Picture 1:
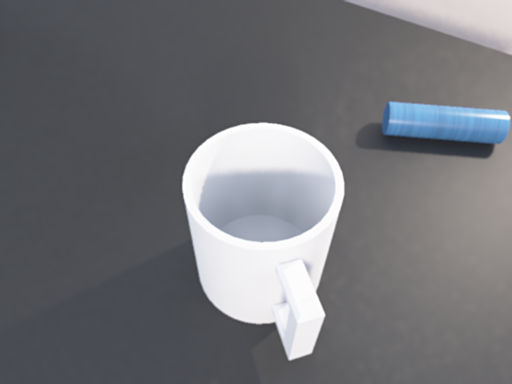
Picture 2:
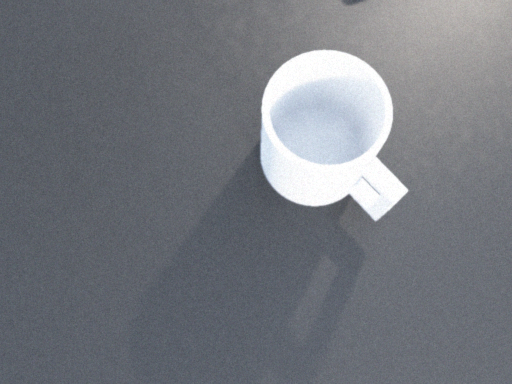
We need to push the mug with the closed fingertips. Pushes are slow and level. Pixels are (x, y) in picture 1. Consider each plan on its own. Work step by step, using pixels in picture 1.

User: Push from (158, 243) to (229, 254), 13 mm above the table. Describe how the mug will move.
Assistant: Center of mass: (264, 242)
Looking along the push, its line passes 2 mm left of the center of mass.
That leaves almost no lever to turn it.
Answer: It slides along with almost no turn.

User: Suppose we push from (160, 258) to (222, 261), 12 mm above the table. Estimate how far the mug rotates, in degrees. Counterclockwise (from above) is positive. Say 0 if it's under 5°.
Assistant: Center of mass: (264, 242)
The line of the push goes through the center of mass.
That leaves almost no lever to turn it.
Answer: 0
